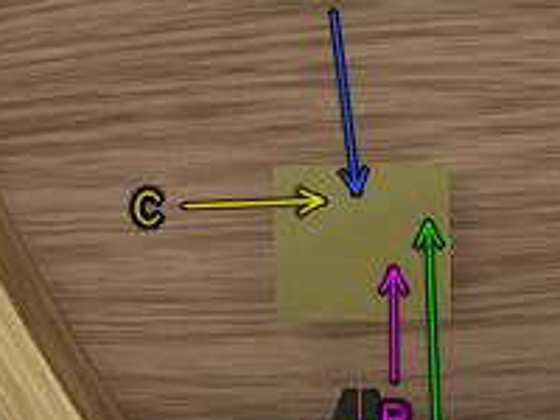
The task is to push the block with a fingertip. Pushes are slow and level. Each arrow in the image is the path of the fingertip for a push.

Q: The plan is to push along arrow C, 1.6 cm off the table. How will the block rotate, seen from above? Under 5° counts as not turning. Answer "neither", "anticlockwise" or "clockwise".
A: clockwise

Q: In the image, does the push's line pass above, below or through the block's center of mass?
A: Above it
